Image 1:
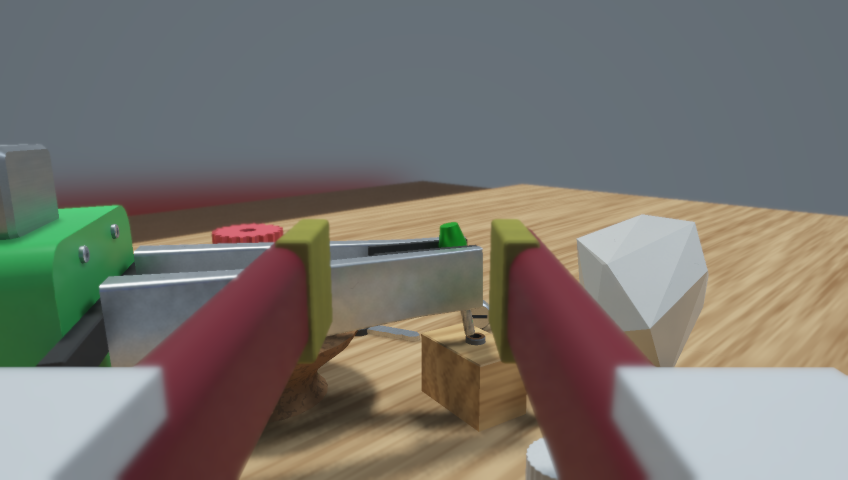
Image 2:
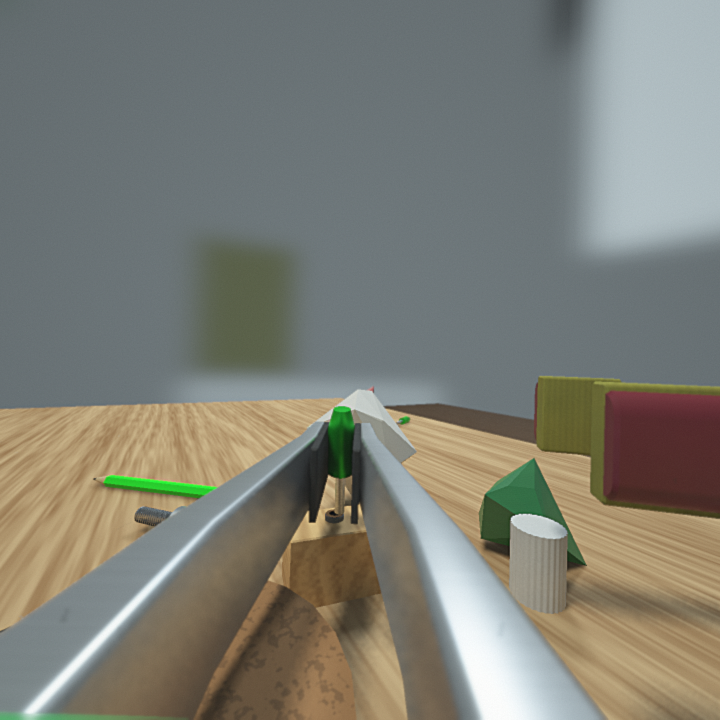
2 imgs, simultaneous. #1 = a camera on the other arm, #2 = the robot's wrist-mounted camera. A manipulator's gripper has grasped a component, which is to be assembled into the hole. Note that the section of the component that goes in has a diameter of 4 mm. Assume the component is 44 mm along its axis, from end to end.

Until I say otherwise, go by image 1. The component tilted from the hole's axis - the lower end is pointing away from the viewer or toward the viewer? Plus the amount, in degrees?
4.0° away

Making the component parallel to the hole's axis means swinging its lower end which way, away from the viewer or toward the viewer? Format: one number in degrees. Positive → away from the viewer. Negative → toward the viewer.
-4.0

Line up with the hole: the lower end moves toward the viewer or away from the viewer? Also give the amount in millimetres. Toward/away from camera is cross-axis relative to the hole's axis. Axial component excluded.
3.0 mm away

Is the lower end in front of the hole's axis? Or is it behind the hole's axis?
In front

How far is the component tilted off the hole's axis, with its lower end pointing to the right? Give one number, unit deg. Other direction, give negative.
10.9

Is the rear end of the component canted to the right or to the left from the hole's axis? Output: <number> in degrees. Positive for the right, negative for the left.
-10.9
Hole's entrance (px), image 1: (475, 335)
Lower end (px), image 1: (470, 334)
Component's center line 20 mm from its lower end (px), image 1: (460, 286)
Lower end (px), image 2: (339, 512)
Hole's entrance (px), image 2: (334, 513)
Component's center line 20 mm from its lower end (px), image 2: (340, 466)
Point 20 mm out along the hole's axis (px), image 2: (336, 464)
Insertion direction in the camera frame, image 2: [-0.03, 1.00, -0.01]
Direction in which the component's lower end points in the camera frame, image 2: [-0.03, 0.98, 0.19]
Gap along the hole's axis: 1.7 mm
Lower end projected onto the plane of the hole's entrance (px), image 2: (339, 516)
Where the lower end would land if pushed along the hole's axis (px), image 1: (470, 338)
